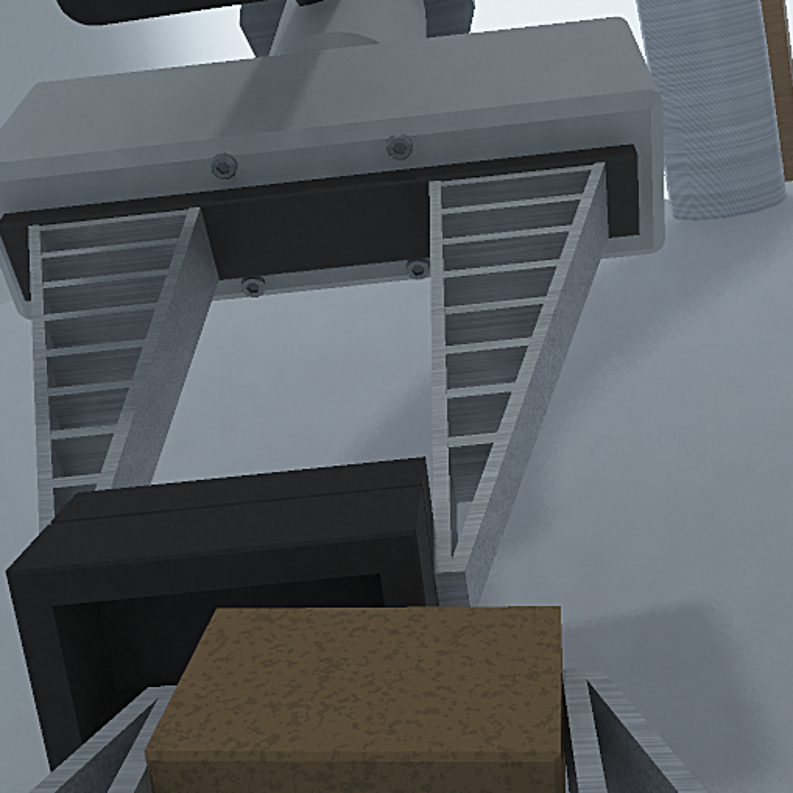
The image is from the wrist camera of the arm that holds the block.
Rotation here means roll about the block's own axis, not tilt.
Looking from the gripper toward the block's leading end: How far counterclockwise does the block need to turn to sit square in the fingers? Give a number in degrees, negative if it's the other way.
0
